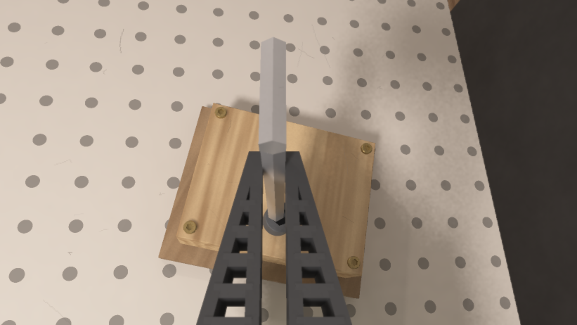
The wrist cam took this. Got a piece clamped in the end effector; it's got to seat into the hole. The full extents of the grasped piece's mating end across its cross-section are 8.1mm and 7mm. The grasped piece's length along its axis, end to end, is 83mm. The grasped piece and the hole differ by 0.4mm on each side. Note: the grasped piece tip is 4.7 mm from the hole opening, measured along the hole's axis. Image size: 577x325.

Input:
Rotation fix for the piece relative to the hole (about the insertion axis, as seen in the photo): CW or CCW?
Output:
CW
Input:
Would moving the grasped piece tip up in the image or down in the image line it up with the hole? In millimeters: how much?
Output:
0.4 mm down
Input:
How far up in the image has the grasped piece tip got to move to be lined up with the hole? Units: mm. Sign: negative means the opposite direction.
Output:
-0.4
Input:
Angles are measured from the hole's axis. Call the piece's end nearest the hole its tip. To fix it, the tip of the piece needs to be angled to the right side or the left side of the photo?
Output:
It needs to be angled to the left side.
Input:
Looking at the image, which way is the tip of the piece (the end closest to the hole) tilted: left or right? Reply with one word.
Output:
right
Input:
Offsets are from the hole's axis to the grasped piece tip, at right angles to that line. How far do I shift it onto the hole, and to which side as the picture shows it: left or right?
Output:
3.1 mm to the right
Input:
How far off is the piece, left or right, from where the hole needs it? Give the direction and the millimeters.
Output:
3.1 mm left
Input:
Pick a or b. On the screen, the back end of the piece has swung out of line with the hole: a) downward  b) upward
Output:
b
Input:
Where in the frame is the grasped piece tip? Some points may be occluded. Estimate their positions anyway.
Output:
(276, 213)
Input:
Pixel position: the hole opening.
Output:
(280, 216)
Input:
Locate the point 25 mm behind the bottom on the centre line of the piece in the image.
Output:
(275, 197)
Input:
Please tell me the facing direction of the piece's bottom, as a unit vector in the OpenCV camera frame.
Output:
[0.02, 0.34, 0.94]
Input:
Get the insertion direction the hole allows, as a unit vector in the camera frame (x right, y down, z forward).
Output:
[-0.16, 0.30, 0.94]
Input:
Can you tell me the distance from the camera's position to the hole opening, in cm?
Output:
17.2 cm
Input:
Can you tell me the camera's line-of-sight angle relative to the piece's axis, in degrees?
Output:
15
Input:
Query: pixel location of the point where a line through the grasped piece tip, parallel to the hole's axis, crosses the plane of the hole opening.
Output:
(274, 215)
